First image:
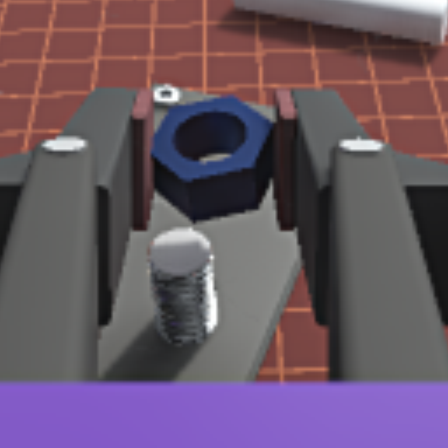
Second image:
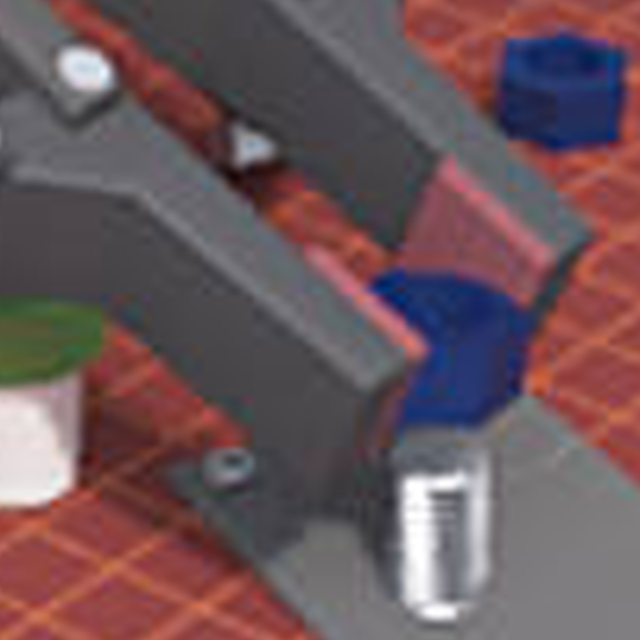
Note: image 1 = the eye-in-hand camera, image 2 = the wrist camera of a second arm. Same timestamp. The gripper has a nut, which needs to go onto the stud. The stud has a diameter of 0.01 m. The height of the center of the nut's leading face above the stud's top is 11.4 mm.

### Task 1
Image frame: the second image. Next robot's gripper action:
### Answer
Tilt the nut's top 3° left and 4° towards the camera, pivoting on its leading end. Move the nut 0.12 cm right and 0.68 cm away from the camera. Then guide it straight on.
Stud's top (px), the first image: [179, 251]
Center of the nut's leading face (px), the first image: [217, 179]
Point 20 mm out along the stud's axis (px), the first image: [170, 150]
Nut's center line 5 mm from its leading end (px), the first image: [213, 154]
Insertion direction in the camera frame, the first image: [0.04, 0.81, 0.58]
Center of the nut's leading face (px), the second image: [428, 390]
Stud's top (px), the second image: [439, 455]
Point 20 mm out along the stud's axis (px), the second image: [444, 274]
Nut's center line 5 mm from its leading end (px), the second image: [432, 342]
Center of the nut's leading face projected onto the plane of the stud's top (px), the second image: [426, 491]
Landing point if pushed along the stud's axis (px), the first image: [220, 234]
